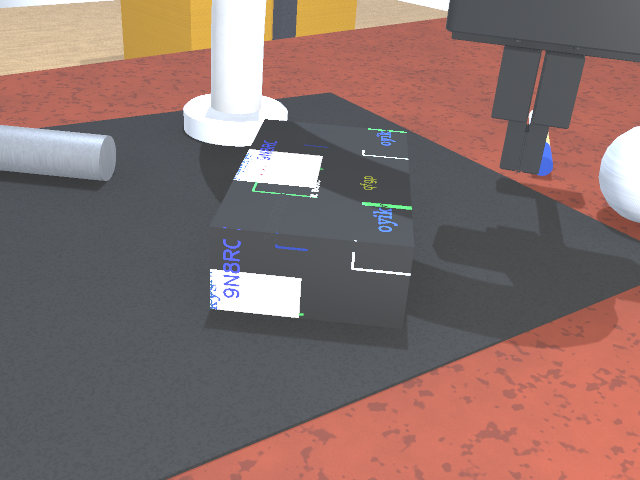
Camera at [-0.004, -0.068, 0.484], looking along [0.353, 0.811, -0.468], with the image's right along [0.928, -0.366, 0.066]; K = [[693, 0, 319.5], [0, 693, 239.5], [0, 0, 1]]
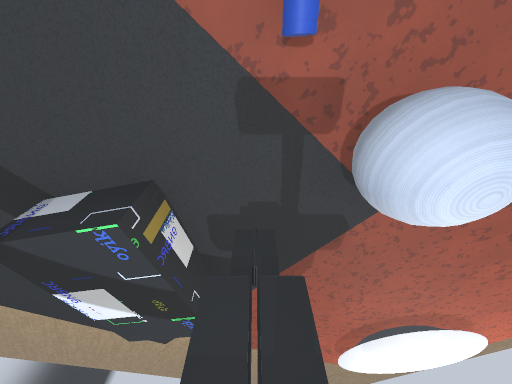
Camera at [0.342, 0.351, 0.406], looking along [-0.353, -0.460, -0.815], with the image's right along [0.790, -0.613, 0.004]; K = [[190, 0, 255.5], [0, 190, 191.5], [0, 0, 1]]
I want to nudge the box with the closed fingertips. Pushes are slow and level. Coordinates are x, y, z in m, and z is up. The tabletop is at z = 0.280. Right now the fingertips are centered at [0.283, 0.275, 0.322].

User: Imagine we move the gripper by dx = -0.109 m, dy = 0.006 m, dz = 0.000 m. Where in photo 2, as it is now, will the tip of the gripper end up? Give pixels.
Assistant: [148, 287]

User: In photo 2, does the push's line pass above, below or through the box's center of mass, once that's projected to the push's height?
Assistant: Through it

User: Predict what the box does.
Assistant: It slides along with almost no turn.
